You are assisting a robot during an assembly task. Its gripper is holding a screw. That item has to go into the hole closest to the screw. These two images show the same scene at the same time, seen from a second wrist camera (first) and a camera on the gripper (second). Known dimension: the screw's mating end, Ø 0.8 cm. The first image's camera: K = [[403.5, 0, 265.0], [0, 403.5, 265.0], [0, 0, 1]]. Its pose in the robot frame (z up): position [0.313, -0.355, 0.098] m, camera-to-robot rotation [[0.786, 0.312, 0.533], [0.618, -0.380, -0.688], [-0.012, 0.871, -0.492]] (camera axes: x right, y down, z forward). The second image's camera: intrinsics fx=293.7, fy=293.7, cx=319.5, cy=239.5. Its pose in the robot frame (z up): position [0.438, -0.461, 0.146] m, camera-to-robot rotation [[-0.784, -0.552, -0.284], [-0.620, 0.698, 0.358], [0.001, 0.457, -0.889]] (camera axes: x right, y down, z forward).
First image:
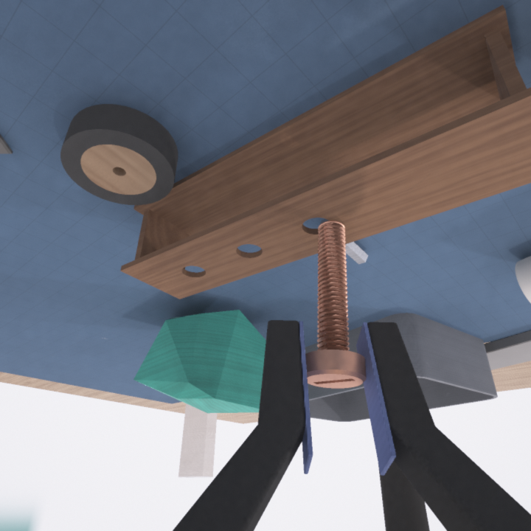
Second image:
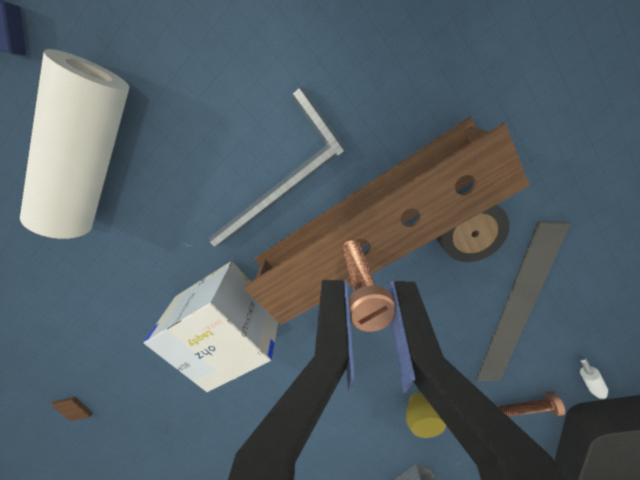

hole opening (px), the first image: (316, 226)
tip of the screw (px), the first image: (331, 227)
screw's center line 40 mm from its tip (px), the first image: (333, 362)
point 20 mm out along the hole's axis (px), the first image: (320, 287)
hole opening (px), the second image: (361, 247)
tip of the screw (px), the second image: (351, 247)
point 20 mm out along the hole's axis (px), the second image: (367, 271)
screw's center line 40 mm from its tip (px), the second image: (370, 305)
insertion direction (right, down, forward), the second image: [0.00, -0.46, 0.89]
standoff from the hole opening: 0.4 mm
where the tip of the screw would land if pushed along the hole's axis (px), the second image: (351, 246)
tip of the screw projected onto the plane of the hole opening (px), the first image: (331, 226)

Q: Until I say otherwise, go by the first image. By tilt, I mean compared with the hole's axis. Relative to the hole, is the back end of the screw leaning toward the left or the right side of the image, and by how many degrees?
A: Toward the left side, 3 degrees

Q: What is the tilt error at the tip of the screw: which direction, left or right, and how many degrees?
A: Right, 3°

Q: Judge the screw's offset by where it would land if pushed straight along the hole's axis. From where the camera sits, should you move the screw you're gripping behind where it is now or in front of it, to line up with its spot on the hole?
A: In front

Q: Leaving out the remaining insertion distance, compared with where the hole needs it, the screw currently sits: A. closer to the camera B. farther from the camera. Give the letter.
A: B

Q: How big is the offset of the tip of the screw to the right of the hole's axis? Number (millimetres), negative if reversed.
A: 4.3

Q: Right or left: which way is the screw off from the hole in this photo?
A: It's off to the right.

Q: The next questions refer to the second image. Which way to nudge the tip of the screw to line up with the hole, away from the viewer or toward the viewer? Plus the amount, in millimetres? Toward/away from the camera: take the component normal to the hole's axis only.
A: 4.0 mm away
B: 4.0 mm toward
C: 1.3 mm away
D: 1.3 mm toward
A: C

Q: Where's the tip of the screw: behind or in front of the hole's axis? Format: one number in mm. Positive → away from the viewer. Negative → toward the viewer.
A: -1.3

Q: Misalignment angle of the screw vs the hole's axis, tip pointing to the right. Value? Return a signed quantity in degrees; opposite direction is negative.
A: -3

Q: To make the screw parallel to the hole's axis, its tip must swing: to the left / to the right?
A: right
